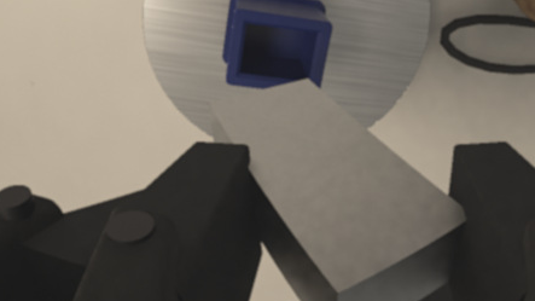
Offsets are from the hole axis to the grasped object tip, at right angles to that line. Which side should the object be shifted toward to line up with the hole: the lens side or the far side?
the far side
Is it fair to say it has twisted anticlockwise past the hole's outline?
Yes
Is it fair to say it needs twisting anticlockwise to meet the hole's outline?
No
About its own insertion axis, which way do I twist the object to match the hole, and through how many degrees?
Clockwise, through 11.6 degrees.
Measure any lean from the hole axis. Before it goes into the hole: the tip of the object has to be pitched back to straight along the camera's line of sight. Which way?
Away from the lens
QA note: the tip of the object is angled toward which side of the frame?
Left
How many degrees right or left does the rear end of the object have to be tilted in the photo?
19.0° left.
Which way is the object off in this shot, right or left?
It's off to the left.
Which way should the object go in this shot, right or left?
It should go right.
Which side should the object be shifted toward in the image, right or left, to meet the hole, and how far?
Right, 6.4 mm
